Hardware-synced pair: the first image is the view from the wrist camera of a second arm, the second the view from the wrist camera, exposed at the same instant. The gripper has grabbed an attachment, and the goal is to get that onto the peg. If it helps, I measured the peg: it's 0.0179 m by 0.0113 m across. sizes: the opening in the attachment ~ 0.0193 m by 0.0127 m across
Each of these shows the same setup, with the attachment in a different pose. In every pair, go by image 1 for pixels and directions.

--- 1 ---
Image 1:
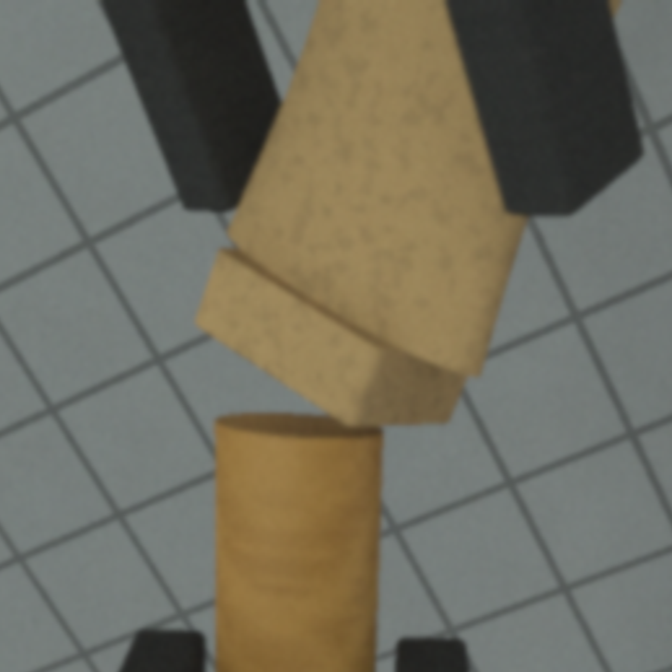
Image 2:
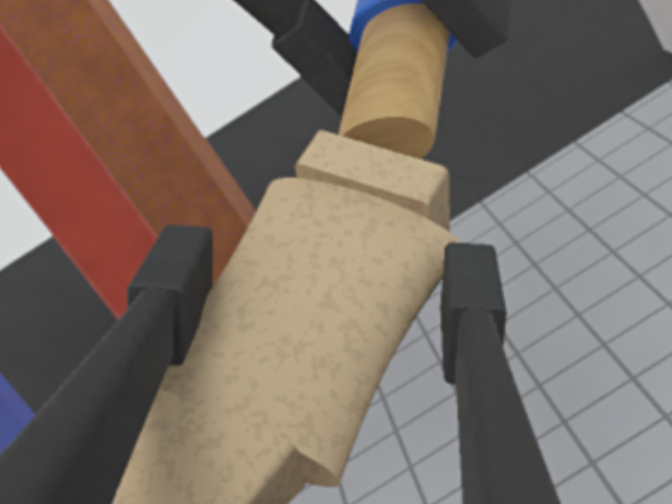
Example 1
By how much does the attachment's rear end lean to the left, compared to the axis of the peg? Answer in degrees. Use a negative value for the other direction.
-18
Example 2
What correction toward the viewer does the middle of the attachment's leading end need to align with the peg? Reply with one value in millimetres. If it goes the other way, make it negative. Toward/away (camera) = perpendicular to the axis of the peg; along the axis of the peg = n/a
3.5
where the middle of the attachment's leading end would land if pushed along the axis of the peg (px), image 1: (320, 418)

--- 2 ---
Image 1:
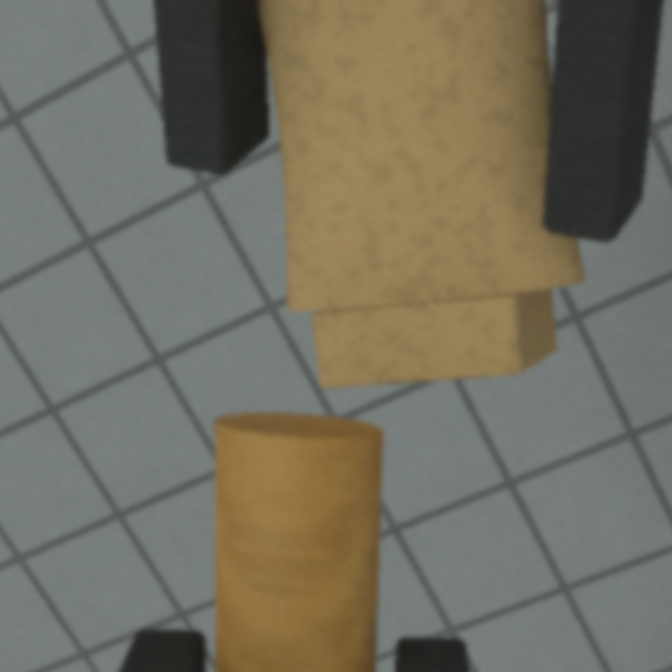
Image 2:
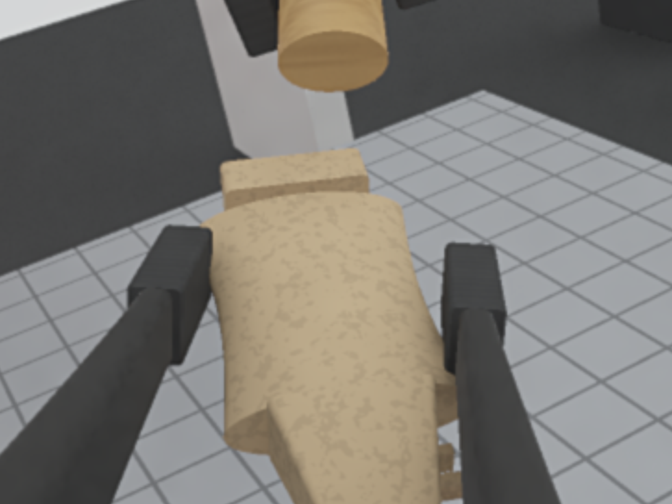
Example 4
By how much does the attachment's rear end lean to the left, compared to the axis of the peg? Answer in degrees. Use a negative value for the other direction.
9
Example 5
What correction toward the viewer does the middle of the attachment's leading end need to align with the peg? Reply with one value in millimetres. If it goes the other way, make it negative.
20.9
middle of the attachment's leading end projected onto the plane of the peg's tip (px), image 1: (440, 390)

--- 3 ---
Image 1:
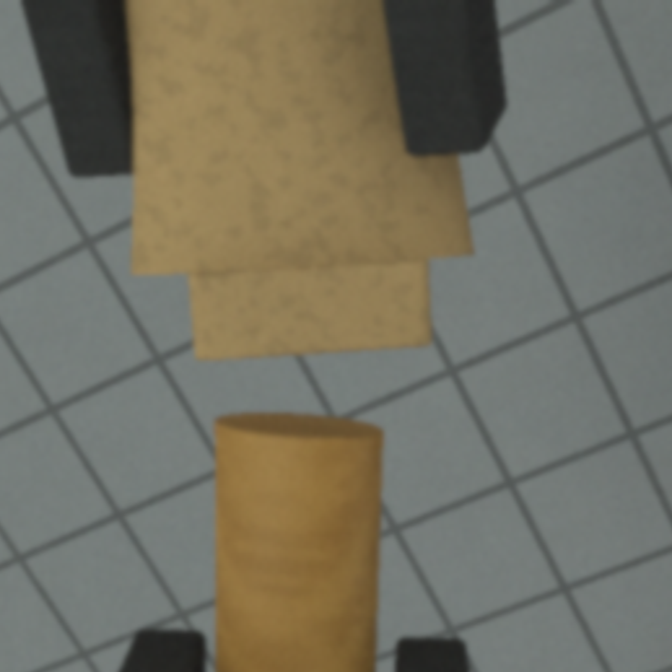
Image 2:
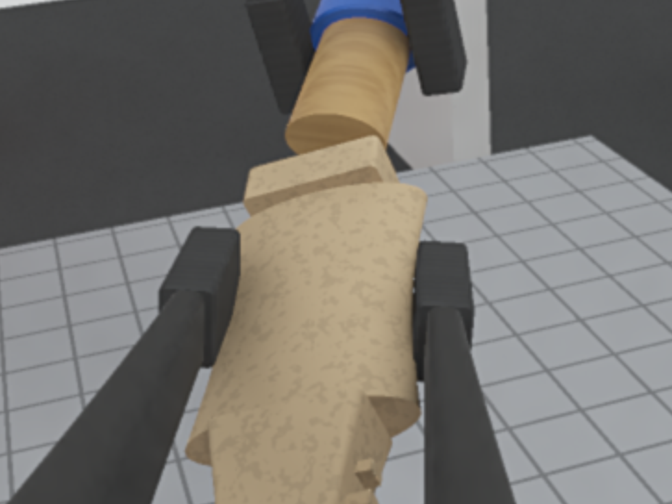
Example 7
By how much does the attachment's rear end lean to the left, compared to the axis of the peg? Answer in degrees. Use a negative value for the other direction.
5
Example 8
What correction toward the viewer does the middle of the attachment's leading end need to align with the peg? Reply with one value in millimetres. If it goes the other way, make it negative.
4.7
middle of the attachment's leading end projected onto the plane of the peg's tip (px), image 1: (308, 415)
